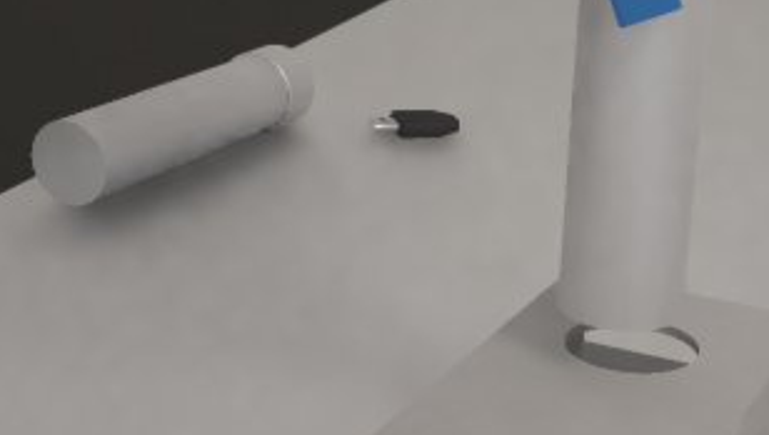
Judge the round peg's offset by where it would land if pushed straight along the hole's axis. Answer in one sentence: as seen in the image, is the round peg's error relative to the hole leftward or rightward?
Its error is leftward.

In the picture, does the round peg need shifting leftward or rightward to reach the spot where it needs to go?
It needs shifting rightward.

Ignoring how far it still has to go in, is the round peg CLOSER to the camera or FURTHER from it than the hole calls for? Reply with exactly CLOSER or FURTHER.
CLOSER

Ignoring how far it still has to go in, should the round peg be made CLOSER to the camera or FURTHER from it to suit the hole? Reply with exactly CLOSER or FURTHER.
FURTHER
